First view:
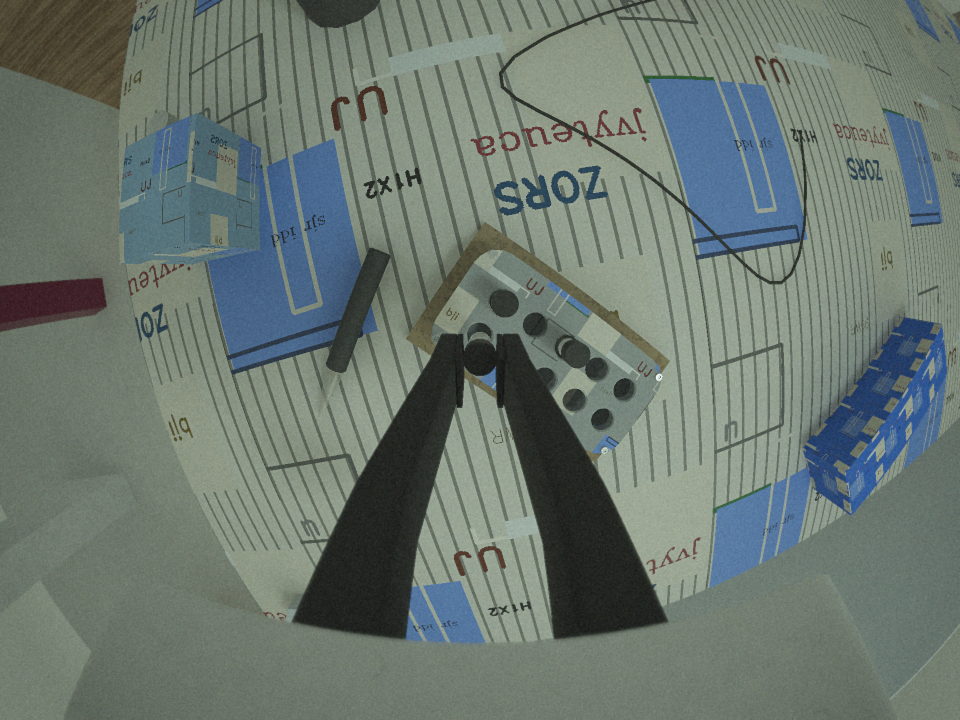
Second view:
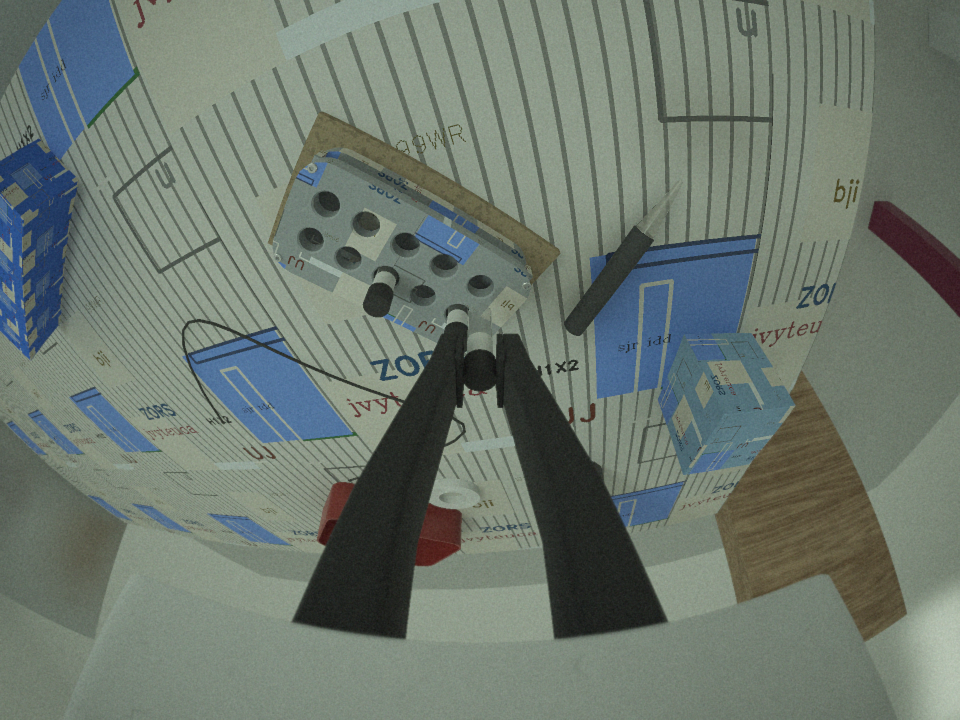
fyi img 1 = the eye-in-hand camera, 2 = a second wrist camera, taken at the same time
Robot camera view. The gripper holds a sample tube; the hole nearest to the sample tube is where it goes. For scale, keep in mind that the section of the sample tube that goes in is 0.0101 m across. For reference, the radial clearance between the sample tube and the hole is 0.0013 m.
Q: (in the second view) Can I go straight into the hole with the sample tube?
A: Yes. It's lined up and straight, so guide it straight in.
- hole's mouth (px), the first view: (479, 335)
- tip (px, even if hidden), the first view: (480, 342)
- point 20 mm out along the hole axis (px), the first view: (479, 341)
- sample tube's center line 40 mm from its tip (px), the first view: (480, 359)
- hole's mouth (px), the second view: (480, 287)
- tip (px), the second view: (479, 311)
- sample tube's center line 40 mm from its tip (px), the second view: (479, 379)
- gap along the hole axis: 0.020 m
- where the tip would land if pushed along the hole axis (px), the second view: (479, 286)
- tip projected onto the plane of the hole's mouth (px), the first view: (480, 336)
